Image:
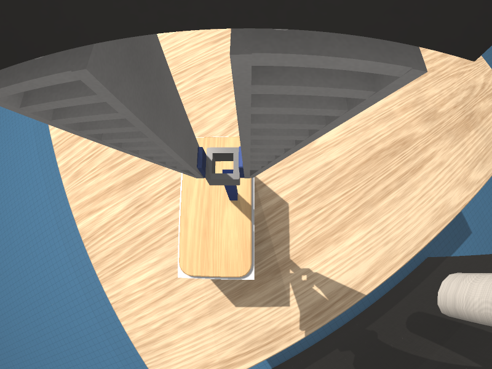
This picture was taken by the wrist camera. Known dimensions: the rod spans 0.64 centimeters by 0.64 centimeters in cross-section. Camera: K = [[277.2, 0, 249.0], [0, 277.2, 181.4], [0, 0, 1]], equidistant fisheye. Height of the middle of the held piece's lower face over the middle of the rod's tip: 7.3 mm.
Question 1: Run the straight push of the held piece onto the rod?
Yes. It's lined up and straight, so guide it straight on.
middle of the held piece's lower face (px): (224, 170)
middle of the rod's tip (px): (227, 174)
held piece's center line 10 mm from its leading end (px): (223, 164)
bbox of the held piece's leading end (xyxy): [209, 155, 240, 185]
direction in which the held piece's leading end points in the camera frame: [0.00, 0.24, 0.97]
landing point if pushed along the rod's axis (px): (226, 174)
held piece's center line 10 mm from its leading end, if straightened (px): (223, 164)
